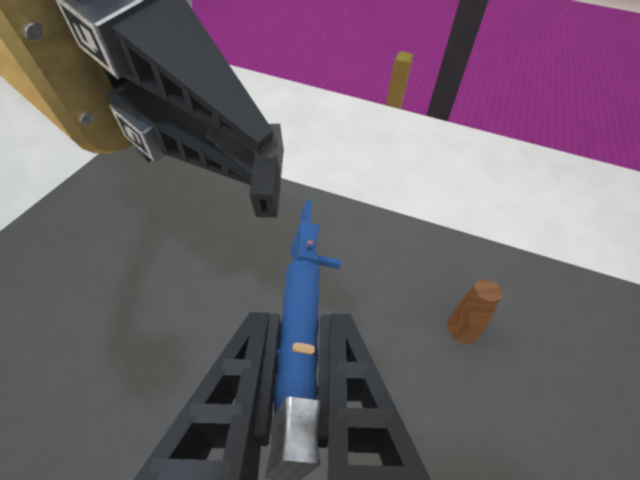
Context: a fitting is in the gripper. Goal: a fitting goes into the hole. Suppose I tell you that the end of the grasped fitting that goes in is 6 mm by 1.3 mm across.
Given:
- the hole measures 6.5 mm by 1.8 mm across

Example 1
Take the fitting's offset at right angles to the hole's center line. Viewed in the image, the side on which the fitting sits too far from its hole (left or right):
Right
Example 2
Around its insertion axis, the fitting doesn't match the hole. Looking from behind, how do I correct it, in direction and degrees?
Counter-clockwise by 19°
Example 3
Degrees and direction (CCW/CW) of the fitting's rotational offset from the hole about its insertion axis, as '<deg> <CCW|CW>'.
19 CW
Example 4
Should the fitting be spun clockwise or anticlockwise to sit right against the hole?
anticlockwise
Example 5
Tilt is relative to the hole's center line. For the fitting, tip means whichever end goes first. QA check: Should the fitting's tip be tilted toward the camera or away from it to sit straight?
The tip should be tilted 11° toward the camera.
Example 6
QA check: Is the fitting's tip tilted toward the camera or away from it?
The tip is tilted 11° away from the camera.
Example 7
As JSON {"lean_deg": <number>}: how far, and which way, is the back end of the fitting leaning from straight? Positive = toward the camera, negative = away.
{"lean_deg": 11}
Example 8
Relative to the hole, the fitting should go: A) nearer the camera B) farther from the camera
B
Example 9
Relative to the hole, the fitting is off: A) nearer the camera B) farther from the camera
A
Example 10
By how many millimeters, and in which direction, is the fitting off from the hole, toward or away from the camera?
3 mm toward the camera
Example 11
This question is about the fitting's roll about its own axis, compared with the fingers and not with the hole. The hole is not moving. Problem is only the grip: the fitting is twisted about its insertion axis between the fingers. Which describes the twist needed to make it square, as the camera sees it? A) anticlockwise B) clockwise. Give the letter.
A
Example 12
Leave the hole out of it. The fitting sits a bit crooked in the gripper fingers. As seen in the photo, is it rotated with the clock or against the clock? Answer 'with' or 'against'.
with
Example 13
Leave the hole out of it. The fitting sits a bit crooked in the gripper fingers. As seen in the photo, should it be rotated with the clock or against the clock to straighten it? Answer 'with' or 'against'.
against
